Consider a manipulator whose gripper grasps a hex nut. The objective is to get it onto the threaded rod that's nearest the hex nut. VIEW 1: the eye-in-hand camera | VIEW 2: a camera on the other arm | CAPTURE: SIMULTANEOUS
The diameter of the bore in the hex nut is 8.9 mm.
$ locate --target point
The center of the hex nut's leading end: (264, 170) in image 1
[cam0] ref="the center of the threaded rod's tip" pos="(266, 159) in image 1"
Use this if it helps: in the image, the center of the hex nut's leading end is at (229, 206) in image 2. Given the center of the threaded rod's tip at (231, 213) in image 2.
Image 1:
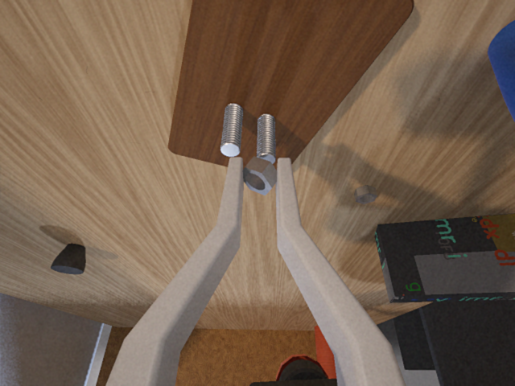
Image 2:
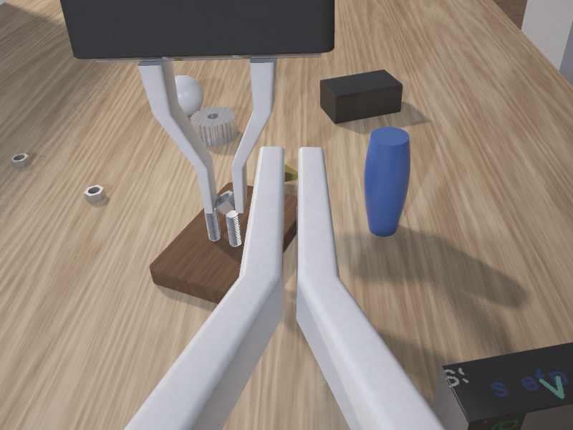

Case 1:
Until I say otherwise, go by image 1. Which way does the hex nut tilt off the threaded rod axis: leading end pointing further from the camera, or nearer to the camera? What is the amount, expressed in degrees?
Further, 4°
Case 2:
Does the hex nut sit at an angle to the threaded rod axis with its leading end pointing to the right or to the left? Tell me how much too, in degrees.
Right, 30°
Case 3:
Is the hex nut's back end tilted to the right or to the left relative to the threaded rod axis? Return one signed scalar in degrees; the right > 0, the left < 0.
-30
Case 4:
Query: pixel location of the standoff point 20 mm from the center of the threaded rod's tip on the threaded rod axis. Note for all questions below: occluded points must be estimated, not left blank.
(266, 202)
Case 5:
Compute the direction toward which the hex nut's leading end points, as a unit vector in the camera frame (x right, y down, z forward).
[0.52, -0.70, 0.50]
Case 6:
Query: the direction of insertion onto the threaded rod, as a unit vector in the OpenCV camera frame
[0.02, -0.84, 0.54]
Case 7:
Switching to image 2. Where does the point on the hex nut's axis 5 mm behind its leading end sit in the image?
(224, 200)
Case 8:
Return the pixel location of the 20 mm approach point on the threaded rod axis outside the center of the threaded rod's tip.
(228, 186)
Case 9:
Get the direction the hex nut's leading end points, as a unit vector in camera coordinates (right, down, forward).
[0.54, 0.71, 0.45]
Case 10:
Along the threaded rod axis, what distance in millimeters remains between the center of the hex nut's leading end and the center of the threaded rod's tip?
5 mm
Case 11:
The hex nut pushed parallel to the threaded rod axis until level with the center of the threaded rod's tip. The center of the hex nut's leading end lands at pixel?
(230, 213)
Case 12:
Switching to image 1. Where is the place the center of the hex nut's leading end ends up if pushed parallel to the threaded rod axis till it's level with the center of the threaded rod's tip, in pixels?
(264, 159)
